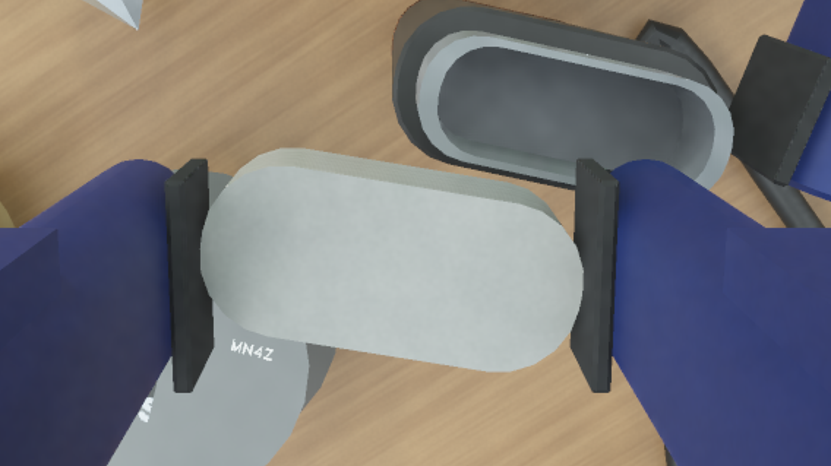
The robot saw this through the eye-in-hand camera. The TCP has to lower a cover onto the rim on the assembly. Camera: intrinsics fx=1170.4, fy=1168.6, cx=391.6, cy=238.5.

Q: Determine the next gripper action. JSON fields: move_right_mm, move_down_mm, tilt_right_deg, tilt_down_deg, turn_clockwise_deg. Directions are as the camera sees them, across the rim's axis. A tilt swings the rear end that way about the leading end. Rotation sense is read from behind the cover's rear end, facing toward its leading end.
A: {"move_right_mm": 21.5, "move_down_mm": -14.5, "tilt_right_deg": 0, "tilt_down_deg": 0, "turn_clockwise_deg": 3}

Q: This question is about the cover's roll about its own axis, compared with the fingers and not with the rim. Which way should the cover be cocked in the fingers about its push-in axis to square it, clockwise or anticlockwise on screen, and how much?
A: anticlockwise, 10°

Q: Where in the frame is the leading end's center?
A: (392, 242)

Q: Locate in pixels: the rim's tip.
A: (576, 121)

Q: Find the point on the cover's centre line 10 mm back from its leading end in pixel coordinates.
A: (392, 262)

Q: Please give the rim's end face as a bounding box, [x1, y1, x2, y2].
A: [418, 36, 733, 203]

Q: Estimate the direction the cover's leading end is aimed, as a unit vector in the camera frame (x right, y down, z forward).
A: [0.00, -0.22, 0.98]

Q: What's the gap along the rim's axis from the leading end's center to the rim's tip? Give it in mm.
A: Unclear from nearly end-on: roughly 0 to 4 mm. A side view would help.

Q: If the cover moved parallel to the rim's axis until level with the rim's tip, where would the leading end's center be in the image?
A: (392, 242)

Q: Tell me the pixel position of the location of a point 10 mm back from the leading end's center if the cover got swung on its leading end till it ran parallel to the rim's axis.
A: (392, 262)
